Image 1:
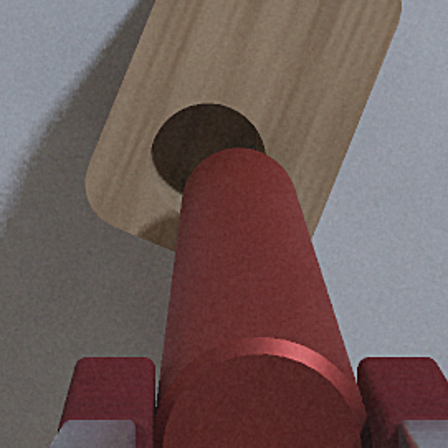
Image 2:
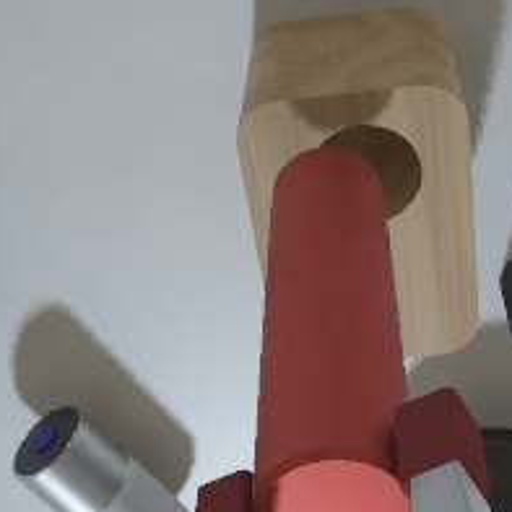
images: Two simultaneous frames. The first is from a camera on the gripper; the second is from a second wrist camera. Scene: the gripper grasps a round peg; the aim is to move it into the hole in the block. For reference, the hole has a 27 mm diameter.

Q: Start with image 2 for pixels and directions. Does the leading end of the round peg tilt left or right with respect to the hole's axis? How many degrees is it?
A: 1° left
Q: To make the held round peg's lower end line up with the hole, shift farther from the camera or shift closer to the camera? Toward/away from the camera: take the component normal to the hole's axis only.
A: Farther
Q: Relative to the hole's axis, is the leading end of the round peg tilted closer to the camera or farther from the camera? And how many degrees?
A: 2° farther
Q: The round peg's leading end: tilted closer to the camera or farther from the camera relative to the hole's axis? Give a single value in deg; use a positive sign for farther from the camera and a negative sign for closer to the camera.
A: +2
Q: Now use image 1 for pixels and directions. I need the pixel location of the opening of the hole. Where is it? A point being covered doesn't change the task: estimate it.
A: (208, 161)
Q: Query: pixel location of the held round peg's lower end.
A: (239, 204)
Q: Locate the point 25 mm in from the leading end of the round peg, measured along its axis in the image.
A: (242, 241)
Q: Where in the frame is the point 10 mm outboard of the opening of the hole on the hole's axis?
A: (209, 171)
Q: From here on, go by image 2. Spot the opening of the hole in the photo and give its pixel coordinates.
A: (365, 175)
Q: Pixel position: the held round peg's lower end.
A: (327, 194)
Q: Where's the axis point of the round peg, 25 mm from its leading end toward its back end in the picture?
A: (329, 252)
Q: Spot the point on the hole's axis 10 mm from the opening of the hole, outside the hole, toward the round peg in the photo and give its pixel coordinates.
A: (366, 197)
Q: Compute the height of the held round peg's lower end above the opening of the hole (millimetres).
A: 12.7
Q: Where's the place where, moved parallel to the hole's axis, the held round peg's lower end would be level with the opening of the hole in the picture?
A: (327, 166)
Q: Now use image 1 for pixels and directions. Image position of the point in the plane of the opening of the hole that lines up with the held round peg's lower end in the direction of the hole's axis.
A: (236, 190)
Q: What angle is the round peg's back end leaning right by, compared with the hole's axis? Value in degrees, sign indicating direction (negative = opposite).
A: -2
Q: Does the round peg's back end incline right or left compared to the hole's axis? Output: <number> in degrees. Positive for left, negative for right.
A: +2
